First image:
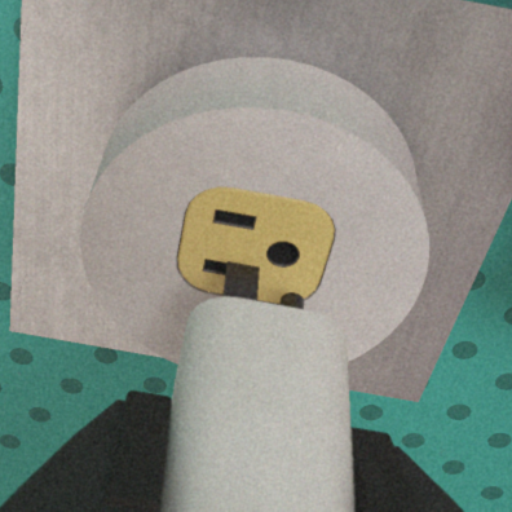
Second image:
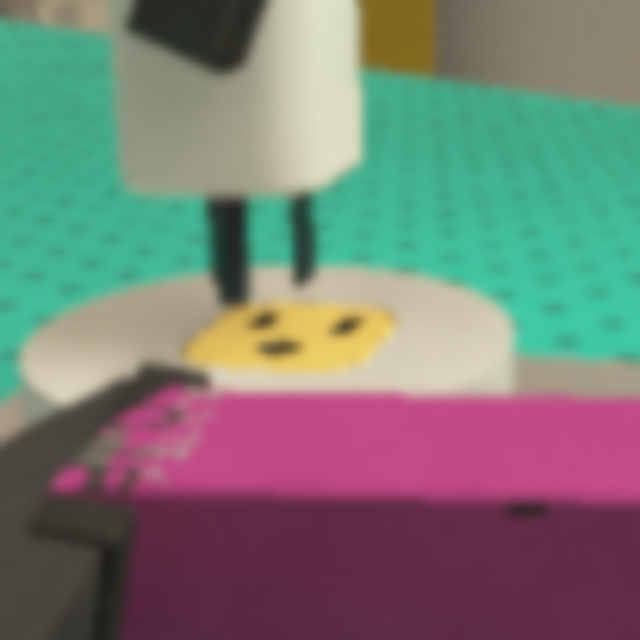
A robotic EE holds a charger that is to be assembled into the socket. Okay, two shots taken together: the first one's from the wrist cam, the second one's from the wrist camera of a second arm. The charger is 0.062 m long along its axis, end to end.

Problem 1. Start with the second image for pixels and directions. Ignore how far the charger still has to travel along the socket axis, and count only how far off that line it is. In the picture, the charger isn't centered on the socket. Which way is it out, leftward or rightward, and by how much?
Leftward, 5.8 mm
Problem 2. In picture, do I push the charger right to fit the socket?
Yes
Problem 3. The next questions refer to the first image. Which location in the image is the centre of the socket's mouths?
(254, 249)
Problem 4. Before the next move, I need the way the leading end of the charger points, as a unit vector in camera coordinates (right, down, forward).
[0.09, -0.60, 0.80]
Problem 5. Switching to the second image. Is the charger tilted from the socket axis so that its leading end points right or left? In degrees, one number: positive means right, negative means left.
1
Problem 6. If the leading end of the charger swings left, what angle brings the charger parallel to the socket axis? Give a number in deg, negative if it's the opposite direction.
1
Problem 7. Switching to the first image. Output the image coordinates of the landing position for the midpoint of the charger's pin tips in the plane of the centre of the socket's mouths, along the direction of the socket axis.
(263, 270)
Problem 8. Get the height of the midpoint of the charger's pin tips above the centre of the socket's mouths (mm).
7.1 mm
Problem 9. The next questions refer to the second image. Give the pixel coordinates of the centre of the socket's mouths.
(293, 334)
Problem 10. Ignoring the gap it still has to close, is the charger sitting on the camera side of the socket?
Yes
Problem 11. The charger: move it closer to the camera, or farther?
Farther
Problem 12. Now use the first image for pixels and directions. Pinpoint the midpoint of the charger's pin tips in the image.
(262, 294)
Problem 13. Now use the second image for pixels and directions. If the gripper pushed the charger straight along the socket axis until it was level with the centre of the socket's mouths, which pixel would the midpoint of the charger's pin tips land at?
(252, 338)
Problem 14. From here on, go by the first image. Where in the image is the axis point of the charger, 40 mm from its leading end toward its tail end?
(251, 466)
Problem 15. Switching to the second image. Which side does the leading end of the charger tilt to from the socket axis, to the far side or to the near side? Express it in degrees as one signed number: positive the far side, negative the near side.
-1
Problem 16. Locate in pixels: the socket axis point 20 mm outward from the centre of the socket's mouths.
(290, 200)
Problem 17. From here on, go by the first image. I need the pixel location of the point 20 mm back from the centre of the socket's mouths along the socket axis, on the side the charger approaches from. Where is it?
(250, 318)
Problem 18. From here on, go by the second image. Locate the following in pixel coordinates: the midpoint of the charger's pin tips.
(251, 291)
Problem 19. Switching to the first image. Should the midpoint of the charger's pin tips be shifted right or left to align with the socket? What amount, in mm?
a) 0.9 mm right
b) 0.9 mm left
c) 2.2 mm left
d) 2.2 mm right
c
